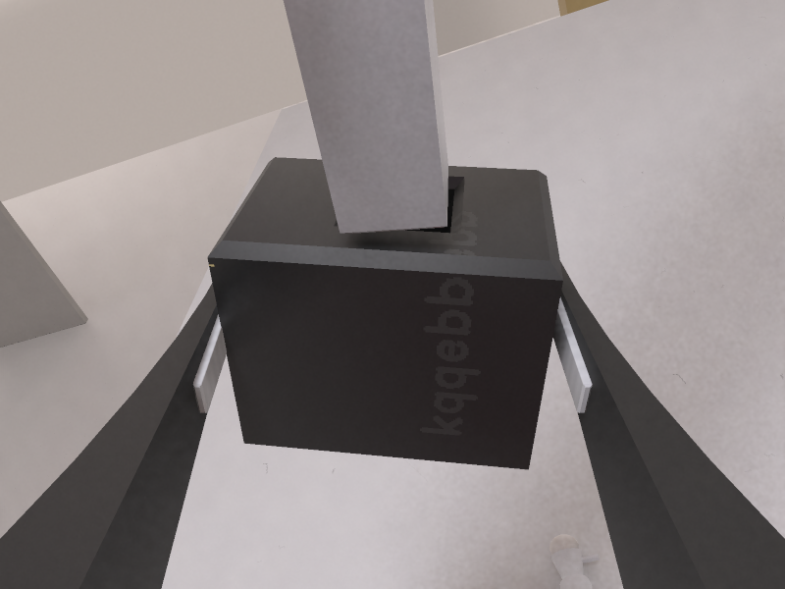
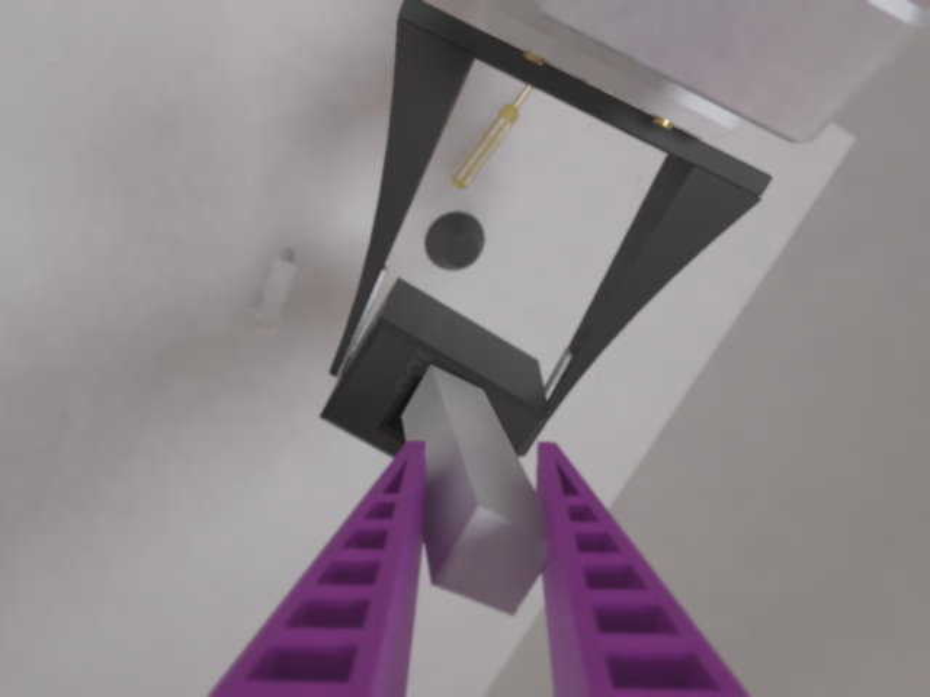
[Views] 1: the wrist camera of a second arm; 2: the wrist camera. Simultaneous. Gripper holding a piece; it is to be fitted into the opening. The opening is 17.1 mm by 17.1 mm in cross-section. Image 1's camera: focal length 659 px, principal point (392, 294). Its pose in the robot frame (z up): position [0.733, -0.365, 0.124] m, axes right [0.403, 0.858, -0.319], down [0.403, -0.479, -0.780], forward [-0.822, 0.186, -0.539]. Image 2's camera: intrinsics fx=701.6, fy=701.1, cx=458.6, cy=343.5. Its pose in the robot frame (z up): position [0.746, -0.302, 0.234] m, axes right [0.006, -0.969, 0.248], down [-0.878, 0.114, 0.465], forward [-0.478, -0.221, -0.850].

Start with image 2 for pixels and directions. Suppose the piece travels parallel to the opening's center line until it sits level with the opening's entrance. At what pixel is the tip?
(442, 395)

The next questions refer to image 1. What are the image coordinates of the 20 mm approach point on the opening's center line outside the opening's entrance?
(404, 84)

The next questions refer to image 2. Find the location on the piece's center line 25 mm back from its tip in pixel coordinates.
(454, 439)

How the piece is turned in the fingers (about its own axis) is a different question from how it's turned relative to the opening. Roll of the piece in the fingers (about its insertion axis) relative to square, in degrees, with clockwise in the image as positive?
29°

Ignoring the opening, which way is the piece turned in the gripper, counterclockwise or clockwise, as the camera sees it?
It's turned clockwise in the gripper.

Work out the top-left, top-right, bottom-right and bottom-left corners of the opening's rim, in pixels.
(415, 380), (468, 410), (437, 457), (384, 427)

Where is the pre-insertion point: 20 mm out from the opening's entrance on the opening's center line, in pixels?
(420, 454)

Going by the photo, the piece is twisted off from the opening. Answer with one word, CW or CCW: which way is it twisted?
CCW

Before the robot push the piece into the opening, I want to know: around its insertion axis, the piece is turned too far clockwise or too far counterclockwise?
Too far counterclockwise

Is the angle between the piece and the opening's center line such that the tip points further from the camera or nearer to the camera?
Further

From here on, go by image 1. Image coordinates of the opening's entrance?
(403, 199)

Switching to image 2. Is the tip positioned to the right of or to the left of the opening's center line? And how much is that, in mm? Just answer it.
Right, 3 mm

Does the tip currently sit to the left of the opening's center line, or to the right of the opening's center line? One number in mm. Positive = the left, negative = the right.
-3

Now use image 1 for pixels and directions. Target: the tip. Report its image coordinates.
(397, 202)

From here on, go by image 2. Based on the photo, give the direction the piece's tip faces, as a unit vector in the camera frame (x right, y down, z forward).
[-0.14, -0.28, 0.95]

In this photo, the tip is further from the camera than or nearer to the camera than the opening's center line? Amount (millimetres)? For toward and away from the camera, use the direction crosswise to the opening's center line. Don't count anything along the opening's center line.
Nearer, 8 mm

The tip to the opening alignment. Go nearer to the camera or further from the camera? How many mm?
Further, 8 mm

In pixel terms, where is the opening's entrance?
(426, 419)

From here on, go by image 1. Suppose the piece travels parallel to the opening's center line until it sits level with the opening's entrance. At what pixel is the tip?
(397, 224)

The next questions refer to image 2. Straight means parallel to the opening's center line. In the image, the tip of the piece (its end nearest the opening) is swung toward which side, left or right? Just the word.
left

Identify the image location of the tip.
(442, 401)

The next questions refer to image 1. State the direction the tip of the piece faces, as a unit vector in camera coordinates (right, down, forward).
[0.14, 0.72, 0.68]

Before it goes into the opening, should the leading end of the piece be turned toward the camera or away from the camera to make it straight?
toward

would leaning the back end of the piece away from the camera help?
yes
